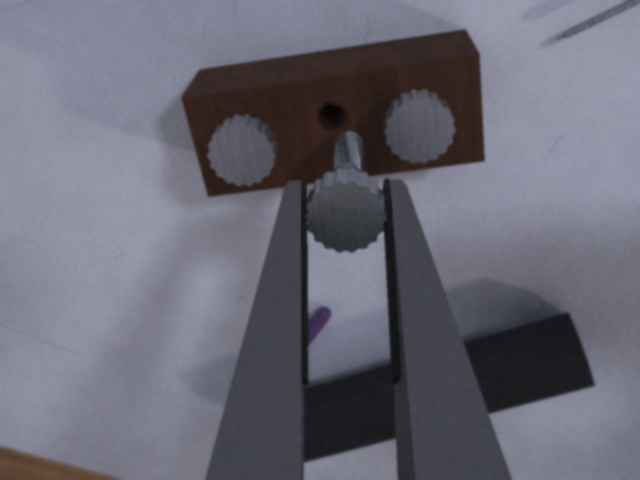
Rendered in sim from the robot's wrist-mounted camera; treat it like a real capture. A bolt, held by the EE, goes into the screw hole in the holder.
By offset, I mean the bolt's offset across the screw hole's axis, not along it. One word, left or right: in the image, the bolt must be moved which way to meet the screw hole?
left
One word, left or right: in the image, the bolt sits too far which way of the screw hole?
right
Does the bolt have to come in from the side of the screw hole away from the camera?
Yes
